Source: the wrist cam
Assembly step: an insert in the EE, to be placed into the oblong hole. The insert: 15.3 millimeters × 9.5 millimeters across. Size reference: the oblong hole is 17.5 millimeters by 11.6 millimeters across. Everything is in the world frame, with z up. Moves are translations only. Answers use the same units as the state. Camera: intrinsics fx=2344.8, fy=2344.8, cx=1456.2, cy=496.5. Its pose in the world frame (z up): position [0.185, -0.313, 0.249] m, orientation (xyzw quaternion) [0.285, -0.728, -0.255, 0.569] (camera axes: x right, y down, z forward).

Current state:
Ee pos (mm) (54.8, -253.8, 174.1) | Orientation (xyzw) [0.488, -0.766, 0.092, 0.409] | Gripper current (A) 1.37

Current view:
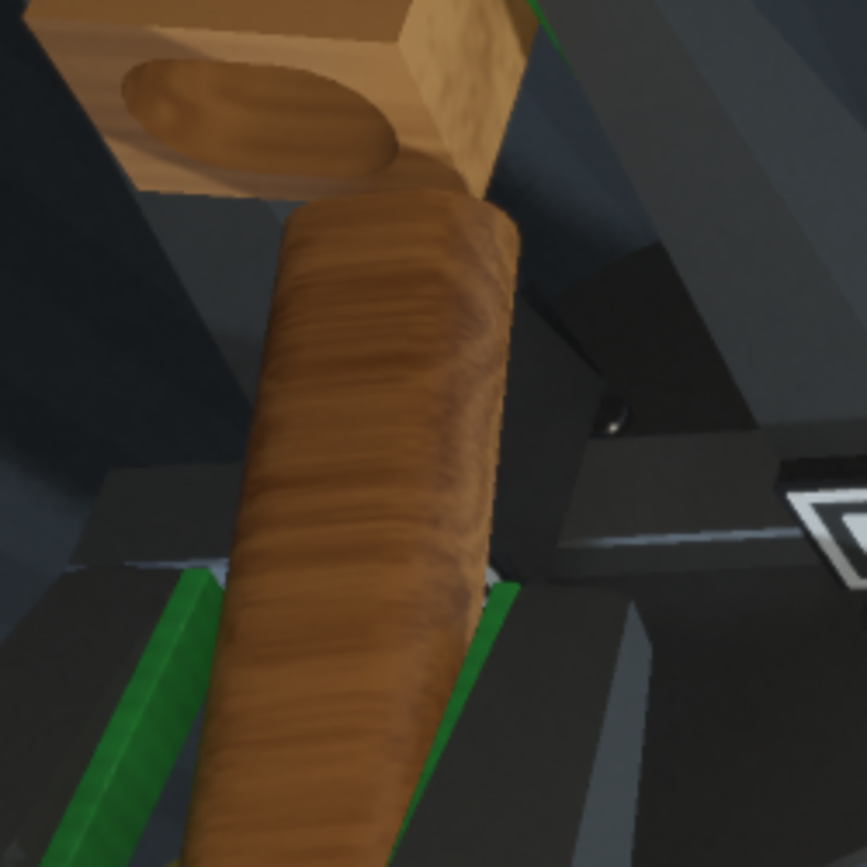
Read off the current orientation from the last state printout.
[0.488, -0.766, 0.092, 0.409]
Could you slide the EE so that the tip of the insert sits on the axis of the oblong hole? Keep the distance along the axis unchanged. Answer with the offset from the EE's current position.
(9.0, 1.1, -6.3)
